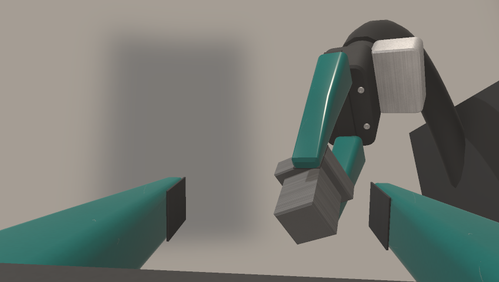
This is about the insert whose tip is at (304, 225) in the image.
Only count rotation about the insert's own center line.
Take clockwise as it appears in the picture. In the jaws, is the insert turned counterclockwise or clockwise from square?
Counterclockwise

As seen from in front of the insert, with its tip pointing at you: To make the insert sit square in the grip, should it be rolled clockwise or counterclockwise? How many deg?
Clockwise, 19°
